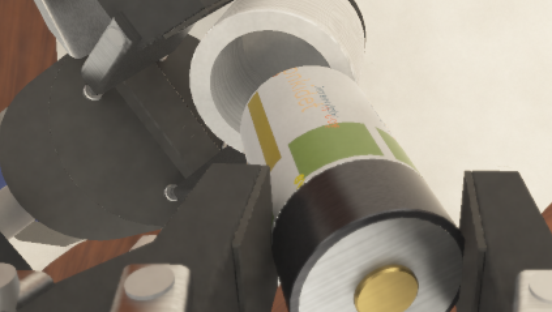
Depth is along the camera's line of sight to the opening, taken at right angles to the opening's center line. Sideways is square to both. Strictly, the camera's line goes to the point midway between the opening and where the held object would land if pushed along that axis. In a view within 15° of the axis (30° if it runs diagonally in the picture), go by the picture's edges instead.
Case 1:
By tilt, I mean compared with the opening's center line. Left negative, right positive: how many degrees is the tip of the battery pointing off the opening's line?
-18.5°

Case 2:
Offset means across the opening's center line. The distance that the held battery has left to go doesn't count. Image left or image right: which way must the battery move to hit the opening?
Image left

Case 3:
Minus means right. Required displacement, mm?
9 mm

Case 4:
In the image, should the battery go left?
Yes
